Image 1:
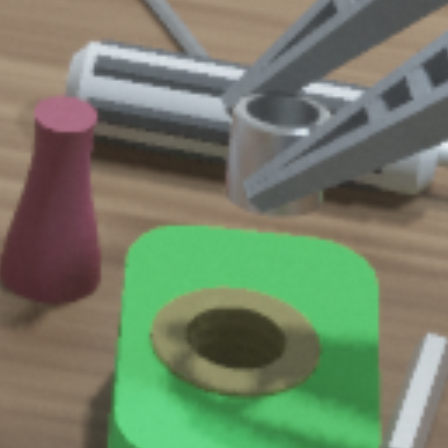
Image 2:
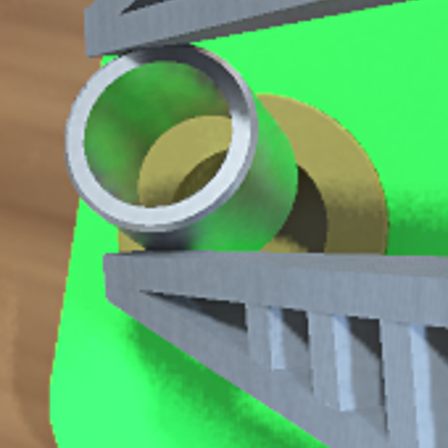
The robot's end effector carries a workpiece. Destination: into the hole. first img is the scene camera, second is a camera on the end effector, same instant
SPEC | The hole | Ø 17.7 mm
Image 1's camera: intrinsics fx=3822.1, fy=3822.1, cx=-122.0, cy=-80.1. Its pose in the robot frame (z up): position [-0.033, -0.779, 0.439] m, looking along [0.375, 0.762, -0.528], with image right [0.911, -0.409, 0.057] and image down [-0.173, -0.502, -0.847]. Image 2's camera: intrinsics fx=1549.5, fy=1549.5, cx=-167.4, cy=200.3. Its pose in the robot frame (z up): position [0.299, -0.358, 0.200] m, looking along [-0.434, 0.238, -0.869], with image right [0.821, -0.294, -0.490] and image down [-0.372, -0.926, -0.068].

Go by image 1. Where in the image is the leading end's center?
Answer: [273, 195]
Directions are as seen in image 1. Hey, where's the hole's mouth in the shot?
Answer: [236, 337]
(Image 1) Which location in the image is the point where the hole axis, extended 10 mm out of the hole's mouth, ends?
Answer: [242, 292]
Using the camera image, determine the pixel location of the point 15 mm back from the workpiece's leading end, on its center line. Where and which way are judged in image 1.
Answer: [282, 116]
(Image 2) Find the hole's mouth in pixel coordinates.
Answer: [245, 226]
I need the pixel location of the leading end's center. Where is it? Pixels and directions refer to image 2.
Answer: [205, 181]
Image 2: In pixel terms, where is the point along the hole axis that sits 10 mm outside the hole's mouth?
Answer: [220, 221]
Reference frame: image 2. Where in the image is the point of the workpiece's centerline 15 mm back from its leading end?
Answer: [159, 137]
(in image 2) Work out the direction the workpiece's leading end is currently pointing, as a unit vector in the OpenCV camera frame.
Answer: [0.46, 0.24, 0.85]
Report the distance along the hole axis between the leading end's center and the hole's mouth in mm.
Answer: 28.8 mm
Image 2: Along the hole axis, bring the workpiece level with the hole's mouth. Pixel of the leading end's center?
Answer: [279, 202]
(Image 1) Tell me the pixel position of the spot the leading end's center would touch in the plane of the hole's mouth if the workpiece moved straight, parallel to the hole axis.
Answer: [255, 328]
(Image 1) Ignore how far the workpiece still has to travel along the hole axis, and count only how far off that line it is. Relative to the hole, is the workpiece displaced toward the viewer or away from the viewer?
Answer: Away from the viewer
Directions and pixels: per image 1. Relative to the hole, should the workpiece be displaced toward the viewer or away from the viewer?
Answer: Toward the viewer
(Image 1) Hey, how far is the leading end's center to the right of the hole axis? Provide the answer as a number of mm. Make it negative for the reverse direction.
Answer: 3.1
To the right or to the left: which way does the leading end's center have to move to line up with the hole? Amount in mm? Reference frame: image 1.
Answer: Left, 3.1 mm
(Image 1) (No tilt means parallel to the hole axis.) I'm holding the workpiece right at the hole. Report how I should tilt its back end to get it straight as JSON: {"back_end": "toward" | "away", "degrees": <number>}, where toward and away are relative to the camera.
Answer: {"back_end": "toward", "degrees": 10}
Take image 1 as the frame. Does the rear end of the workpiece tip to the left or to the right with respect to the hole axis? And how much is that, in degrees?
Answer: Left, 1°
